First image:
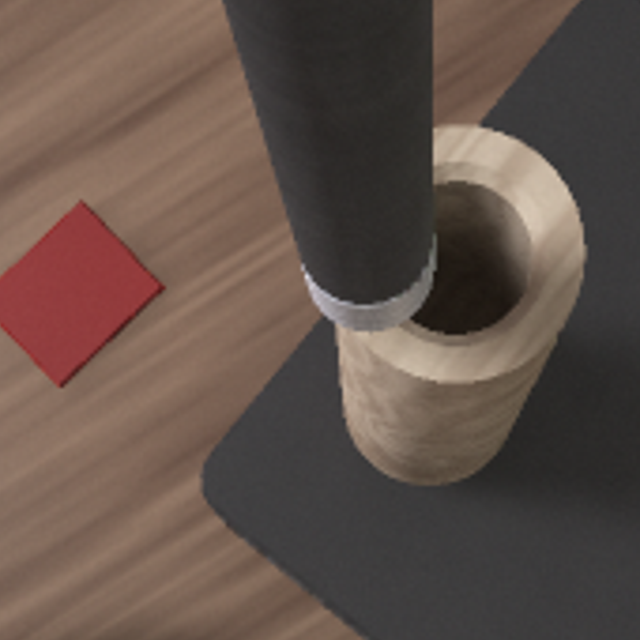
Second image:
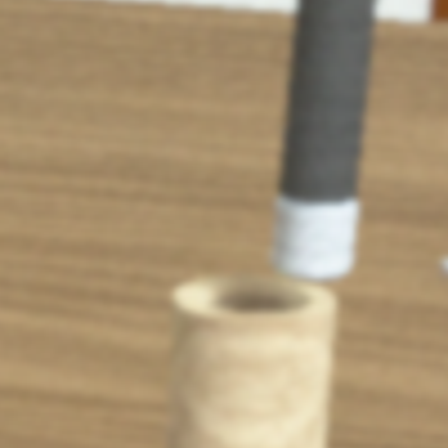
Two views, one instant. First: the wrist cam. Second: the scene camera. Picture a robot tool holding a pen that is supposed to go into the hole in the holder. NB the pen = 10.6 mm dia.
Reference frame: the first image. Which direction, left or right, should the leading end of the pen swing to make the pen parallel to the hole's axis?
left
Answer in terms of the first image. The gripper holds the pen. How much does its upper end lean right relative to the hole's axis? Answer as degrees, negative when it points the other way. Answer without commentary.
-2
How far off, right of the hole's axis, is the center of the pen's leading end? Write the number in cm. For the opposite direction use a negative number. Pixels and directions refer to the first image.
-0.7
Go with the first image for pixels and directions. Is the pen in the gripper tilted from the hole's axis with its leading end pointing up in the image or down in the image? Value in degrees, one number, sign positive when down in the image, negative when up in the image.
0
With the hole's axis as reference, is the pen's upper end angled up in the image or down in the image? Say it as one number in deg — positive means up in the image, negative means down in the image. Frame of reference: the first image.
0
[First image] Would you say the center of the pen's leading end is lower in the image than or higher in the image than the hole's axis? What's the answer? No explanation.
lower
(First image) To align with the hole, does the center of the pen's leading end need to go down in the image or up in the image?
up
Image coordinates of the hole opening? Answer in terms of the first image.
(457, 254)
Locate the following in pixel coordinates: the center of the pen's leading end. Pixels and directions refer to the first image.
(370, 270)
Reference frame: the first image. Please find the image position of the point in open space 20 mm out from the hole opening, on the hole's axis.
(470, 183)
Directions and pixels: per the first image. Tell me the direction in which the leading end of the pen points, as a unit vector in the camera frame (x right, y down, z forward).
[0.06, -0.02, 1.00]
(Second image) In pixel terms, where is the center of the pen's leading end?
(309, 272)
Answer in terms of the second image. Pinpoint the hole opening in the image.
(254, 298)
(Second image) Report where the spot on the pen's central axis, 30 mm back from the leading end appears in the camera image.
(331, 46)
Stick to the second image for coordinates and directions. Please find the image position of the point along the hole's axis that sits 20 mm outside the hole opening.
(264, 150)
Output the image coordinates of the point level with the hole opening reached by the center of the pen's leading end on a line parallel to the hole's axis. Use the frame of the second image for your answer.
(307, 307)
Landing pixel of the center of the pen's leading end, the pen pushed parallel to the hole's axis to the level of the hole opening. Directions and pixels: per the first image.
(370, 284)
